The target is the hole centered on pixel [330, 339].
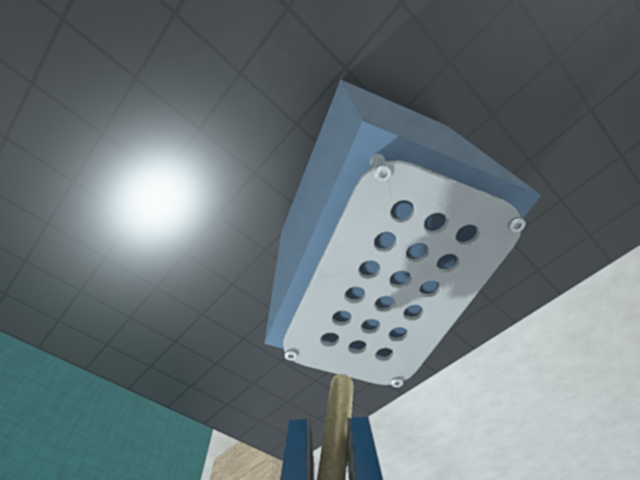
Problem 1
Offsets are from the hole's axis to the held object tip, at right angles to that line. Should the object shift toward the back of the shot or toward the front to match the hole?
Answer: Toward the back
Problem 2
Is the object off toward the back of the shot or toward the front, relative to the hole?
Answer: Toward the front
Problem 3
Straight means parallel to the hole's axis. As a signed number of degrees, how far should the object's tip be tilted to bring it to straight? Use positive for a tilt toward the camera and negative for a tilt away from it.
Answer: +3°
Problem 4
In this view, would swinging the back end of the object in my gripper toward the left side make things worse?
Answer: Yes
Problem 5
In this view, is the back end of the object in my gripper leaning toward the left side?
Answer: Yes
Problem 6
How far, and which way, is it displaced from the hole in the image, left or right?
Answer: 4 mm right
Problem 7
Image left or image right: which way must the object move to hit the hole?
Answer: Image left
